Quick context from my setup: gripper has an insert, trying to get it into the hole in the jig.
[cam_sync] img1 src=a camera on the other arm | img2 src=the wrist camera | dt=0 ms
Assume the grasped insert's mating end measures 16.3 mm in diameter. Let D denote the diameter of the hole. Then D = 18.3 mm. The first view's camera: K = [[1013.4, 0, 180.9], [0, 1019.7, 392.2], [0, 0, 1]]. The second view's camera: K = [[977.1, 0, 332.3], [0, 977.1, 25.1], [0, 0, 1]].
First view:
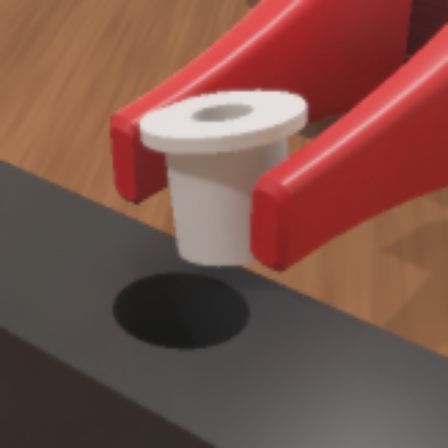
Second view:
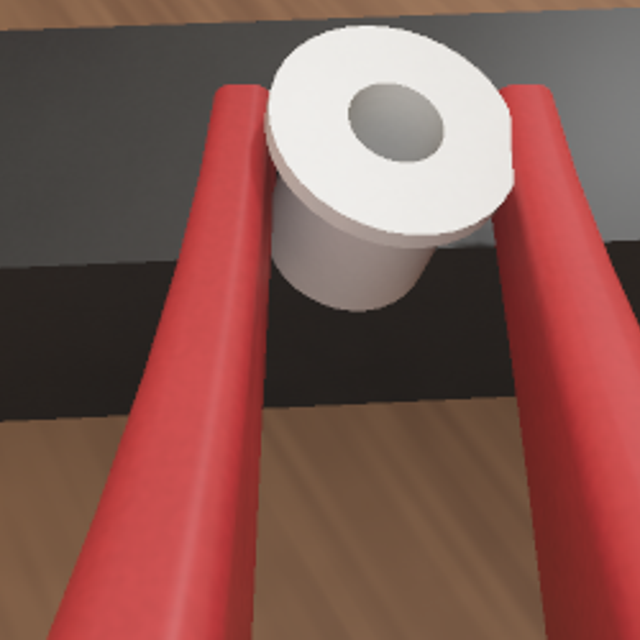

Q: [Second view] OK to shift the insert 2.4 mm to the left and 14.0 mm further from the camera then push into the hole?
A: No. Swing the insert's tail end 13° to the left, pivoting on its leading end. Then make that move, and guide it straight in.
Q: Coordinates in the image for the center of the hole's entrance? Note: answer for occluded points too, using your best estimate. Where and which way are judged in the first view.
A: (181, 308)
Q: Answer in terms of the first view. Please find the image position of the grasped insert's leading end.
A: (235, 242)
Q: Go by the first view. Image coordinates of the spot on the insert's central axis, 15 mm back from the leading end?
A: (224, 137)
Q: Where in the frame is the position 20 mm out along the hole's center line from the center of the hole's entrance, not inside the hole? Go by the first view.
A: (187, 170)
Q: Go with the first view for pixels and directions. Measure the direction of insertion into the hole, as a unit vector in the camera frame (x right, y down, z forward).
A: [-0.04, 0.78, 0.62]
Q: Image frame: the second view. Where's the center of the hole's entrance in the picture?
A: (323, 140)
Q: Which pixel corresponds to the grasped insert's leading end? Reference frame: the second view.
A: (346, 233)
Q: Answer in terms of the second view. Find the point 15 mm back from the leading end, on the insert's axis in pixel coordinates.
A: (386, 143)
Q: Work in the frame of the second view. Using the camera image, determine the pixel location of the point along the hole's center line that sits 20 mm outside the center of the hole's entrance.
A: (321, 12)
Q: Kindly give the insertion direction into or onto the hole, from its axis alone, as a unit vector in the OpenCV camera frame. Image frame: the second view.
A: [0.00, 0.70, 0.72]
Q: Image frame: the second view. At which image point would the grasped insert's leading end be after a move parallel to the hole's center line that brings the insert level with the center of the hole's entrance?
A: (346, 251)
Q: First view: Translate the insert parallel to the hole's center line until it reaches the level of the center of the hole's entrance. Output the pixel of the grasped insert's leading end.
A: (234, 263)
